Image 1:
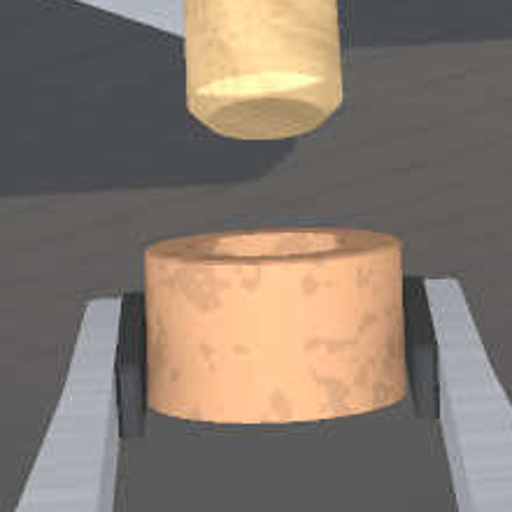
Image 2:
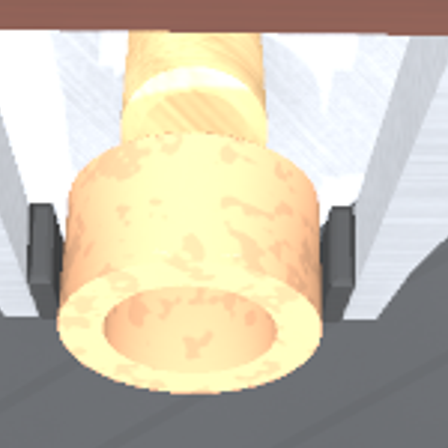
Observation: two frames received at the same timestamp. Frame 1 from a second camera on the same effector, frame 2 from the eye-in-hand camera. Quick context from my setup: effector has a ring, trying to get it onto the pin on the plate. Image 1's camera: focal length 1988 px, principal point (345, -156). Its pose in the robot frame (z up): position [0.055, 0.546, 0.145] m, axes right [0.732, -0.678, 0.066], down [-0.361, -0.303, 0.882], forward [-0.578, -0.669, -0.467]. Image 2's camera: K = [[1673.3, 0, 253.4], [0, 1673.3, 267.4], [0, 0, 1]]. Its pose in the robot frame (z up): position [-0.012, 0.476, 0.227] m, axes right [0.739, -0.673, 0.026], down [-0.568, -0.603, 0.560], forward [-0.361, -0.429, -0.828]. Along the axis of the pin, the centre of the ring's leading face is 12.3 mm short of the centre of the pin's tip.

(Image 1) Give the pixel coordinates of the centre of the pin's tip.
(266, 119)
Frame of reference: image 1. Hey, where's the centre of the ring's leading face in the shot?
(272, 243)
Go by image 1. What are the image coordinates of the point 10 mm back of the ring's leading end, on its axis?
(276, 352)
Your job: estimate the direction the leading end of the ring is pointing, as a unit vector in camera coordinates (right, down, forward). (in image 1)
[-0.03, -1.00, 0.07]
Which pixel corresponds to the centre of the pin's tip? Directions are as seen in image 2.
(194, 141)
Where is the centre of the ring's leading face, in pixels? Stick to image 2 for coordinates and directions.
(193, 205)
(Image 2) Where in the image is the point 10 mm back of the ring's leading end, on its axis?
(191, 295)
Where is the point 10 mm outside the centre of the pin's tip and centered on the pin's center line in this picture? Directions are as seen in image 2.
(193, 192)
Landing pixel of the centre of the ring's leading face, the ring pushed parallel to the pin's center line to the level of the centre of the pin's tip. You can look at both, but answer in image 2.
(194, 141)
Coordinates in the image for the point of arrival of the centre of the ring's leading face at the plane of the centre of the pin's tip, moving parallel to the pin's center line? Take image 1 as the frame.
(266, 119)
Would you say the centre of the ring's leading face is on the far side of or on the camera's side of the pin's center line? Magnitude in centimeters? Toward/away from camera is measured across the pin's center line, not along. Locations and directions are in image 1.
0.00 cm
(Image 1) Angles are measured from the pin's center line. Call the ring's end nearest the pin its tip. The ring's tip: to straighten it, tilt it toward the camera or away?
Away, by 24°.
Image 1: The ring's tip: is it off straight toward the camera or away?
Toward, by 24°.
